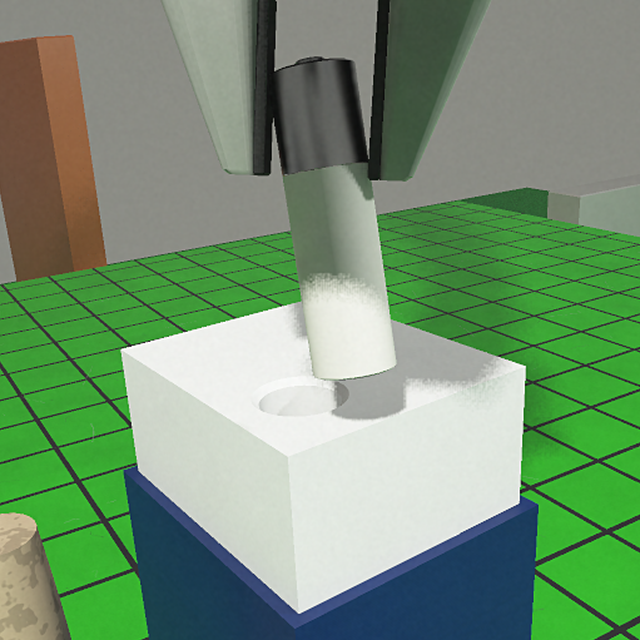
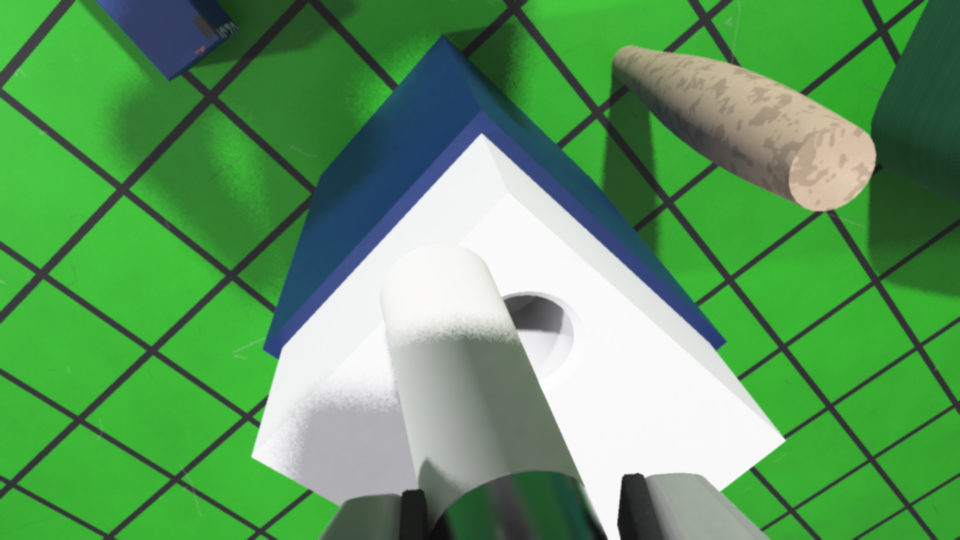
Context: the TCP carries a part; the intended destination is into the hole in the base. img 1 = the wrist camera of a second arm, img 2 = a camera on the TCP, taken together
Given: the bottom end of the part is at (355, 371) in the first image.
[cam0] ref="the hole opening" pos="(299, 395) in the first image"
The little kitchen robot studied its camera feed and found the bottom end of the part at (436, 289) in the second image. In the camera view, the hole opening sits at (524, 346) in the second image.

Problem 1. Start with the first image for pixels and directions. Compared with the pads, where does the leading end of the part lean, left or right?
right

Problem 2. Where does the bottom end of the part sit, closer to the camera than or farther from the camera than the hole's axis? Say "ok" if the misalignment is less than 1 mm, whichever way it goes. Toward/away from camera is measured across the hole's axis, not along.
closer

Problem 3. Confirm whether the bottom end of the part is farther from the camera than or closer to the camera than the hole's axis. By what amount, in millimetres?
20 mm closer

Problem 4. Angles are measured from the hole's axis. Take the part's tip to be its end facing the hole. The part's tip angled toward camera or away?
toward

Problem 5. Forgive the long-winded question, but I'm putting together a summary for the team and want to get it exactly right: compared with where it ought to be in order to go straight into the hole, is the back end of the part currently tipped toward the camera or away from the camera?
Away
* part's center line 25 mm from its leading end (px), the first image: (333, 224)
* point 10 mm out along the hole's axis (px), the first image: (297, 348)
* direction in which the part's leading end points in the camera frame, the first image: [0.16, 0.97, 0.17]
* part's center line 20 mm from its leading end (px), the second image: (473, 406)
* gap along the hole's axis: 13 mm
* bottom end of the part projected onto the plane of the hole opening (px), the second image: (431, 248)
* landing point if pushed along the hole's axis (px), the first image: (357, 438)
